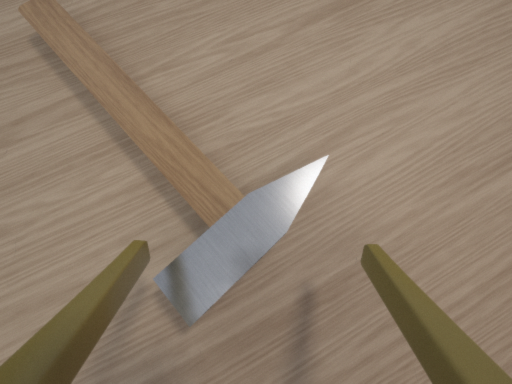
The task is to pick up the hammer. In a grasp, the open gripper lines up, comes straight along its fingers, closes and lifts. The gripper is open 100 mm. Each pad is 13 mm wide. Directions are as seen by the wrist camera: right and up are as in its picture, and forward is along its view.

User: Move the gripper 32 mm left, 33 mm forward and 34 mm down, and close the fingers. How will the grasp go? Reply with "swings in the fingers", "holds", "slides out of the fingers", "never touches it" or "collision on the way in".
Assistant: slides out of the fingers

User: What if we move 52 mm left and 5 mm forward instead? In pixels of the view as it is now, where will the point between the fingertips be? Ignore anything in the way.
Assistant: (149, 249)

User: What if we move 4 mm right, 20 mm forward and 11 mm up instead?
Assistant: (263, 222)

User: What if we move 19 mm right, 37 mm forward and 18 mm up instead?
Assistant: (286, 207)
